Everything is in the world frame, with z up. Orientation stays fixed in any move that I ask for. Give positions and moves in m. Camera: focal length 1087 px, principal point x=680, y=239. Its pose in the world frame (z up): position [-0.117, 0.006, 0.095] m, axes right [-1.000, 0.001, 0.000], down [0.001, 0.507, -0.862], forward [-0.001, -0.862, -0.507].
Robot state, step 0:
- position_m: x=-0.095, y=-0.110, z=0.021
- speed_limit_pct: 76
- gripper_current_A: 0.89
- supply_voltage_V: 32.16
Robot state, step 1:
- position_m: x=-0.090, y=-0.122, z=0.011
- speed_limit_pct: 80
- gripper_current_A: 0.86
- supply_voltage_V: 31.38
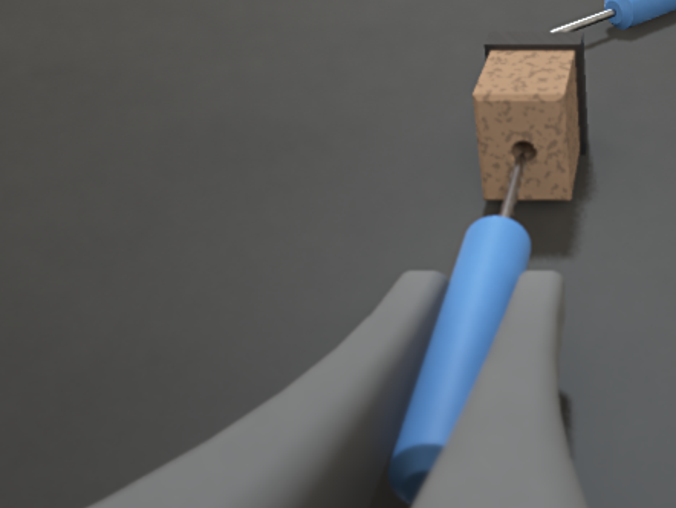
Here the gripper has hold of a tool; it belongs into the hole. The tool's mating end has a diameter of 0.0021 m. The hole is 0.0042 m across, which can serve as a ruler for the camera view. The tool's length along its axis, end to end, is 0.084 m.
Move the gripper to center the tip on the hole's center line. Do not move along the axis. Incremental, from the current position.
x=0.000, y=0.000, z=0.000
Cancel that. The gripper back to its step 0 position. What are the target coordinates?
x=-0.095, y=-0.110, z=0.021
